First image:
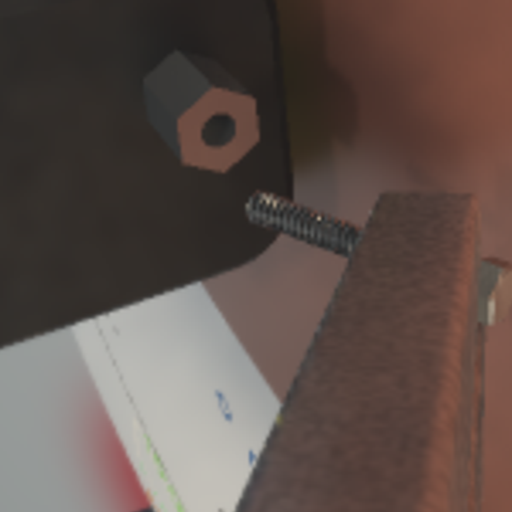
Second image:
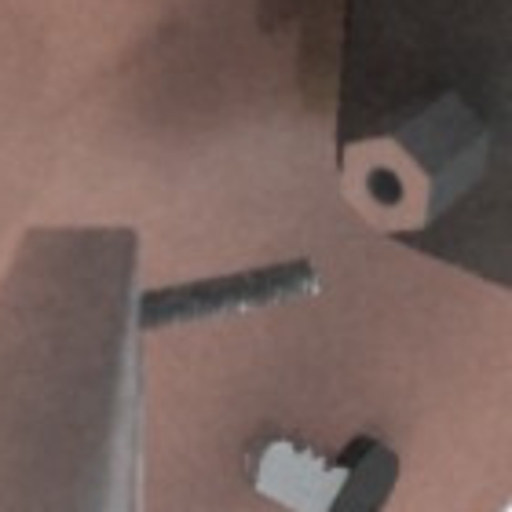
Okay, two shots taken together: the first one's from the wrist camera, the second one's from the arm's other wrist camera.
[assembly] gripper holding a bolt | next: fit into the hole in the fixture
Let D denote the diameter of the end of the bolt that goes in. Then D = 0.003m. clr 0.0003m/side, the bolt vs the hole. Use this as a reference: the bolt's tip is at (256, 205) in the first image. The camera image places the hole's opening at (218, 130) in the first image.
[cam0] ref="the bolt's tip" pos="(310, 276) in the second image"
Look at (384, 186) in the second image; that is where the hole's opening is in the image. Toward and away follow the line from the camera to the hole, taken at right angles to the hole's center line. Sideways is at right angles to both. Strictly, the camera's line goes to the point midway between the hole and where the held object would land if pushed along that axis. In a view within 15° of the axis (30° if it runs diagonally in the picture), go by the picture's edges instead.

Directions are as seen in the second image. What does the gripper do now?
Swing the bolt's rear end 24° toward the bottom of the picture and 15° to the near side, pivoting on its tip. Move the bolt 1.9 mm toward the top of the picture and 1.5 mm to the far side. Then push it straight in.
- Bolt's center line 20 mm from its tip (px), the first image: (461, 280)
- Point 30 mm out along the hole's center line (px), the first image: (370, 287)
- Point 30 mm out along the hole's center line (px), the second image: (145, 371)
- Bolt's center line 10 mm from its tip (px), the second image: (185, 303)
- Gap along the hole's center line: 14.3 mm
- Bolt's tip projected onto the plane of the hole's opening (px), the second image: (409, 195)
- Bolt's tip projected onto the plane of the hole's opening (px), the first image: (196, 138)

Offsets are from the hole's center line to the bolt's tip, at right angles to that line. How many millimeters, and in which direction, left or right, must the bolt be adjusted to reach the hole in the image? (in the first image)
2.2 mm, right

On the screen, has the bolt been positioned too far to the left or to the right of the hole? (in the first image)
It has been positioned too far to the left.
